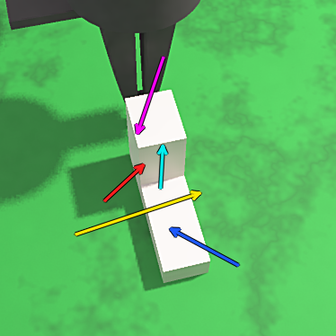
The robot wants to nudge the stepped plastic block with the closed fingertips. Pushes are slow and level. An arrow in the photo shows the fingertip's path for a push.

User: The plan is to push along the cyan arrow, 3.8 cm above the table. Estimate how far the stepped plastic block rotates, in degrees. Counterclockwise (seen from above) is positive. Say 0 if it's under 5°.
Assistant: 0
